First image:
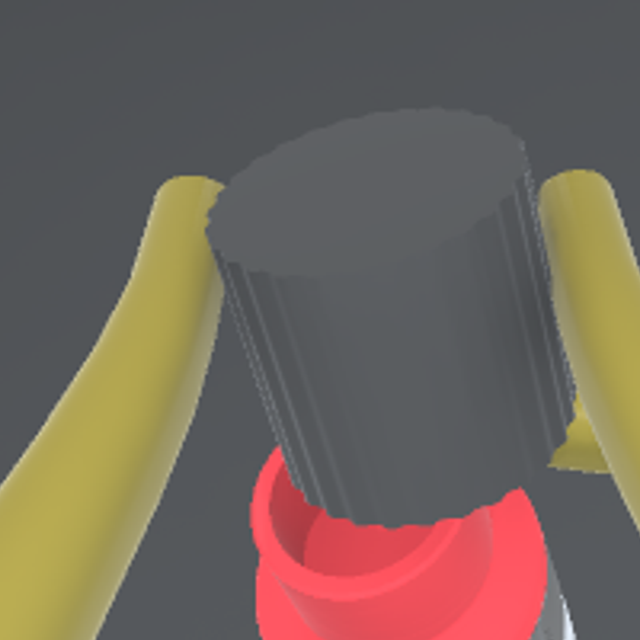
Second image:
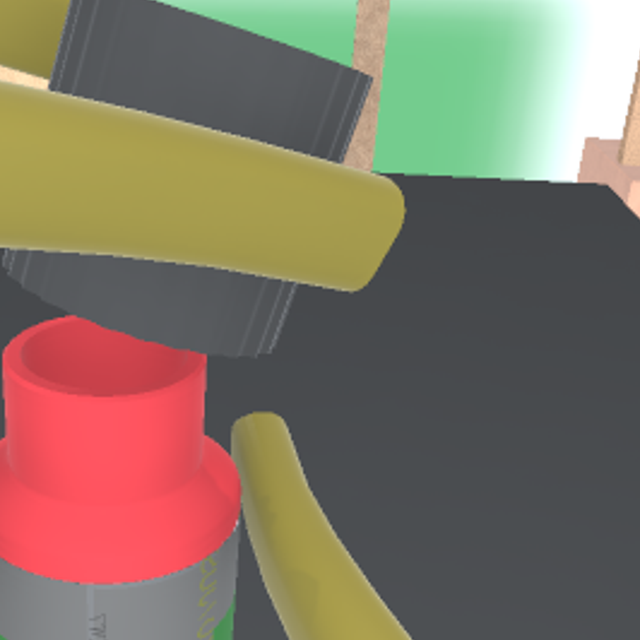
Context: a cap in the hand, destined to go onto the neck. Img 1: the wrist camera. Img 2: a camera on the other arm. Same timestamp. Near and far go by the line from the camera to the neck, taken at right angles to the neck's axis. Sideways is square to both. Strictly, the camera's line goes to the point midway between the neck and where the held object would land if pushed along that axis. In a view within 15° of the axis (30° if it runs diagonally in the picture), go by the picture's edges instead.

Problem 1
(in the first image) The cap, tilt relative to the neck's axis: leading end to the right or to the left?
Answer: left
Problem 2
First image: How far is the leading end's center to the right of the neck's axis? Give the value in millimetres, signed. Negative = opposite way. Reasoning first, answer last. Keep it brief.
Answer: Leading end at (430, 420), neck at (359, 489)
Gap along the axis ≈ 10.7 mm
Pushed straight on, it lands at (451, 473)
Its miss has a component of 90.6 px to the right
Scale that way ≈ 9.24 px/mm
Offset = 90.6 / 9.24 = 9.8 mm
Answer: 9.8
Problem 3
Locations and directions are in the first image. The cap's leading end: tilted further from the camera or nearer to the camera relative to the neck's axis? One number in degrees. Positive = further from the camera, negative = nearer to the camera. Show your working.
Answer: If it were straight, the cap would be seen about 35° from end-on
It's seen about 52° from end-on
Its tail end leans 52 - 35 = 17° further from the camera, so its leading end points nearer to the camera
Answer: -17
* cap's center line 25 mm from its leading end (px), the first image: (374, 216)
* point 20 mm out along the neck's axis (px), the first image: (308, 388)
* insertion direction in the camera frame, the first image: [0.18, 0.68, 0.71]
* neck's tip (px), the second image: (104, 351)
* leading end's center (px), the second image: (141, 298)
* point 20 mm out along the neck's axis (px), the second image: (103, 189)
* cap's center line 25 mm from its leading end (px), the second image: (214, 65)
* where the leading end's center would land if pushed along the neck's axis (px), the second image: (140, 386)
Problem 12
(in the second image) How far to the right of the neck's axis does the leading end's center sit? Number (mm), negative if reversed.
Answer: 4.2
